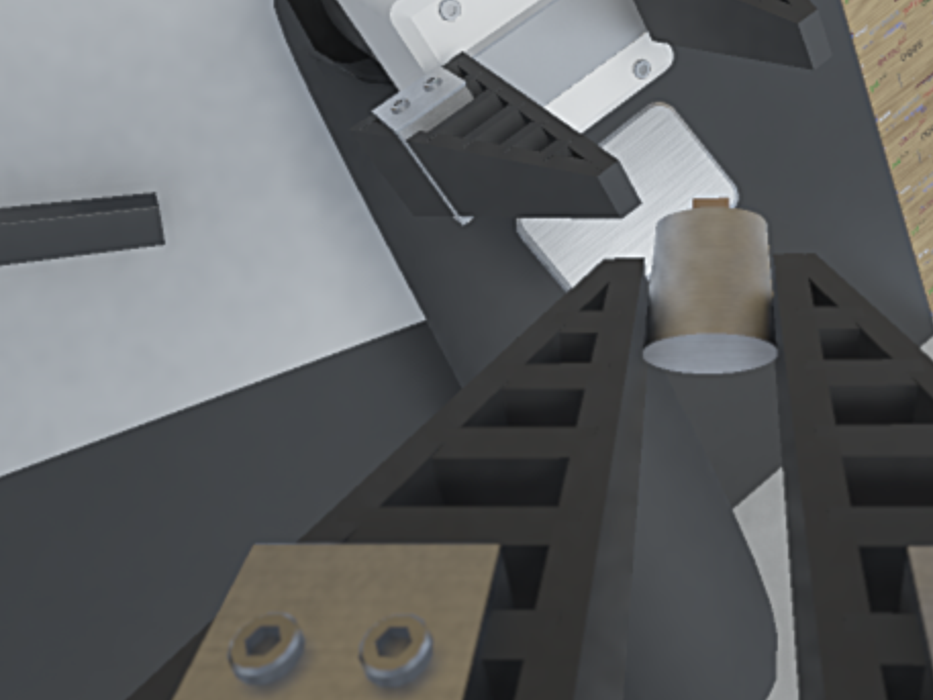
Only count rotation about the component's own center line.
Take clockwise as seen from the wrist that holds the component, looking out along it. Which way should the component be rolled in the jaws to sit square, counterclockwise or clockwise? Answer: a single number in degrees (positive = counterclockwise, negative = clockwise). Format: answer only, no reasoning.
0
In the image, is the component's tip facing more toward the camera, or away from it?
Away
